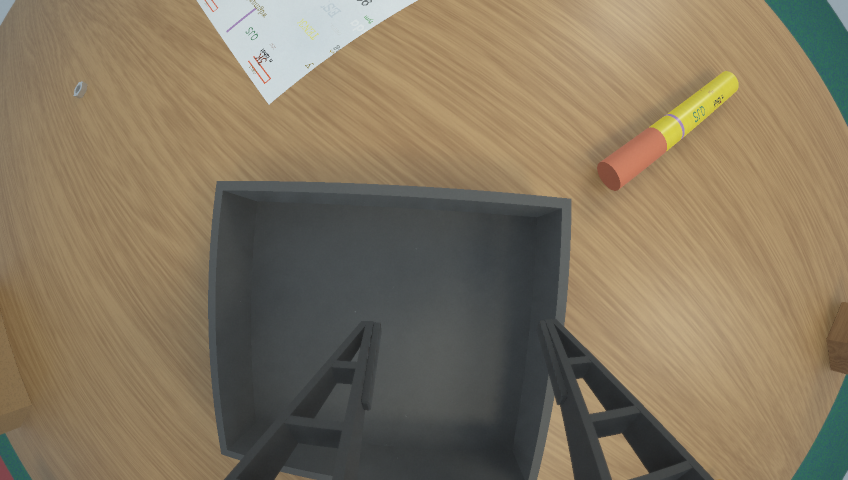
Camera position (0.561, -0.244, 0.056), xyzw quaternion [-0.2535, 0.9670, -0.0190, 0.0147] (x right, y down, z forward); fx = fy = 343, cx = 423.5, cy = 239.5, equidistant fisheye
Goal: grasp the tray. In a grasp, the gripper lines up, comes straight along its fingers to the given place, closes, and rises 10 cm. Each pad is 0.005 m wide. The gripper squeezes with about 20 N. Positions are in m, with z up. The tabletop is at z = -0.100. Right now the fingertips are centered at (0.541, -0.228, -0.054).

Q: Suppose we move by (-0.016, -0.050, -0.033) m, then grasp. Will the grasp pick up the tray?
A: Yes

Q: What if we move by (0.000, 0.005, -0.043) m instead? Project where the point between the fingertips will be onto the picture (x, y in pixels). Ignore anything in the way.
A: (447, 316)

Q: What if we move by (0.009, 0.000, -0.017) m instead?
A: (436, 306)

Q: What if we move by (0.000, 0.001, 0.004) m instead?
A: (459, 333)

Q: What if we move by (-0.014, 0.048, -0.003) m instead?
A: (425, 450)
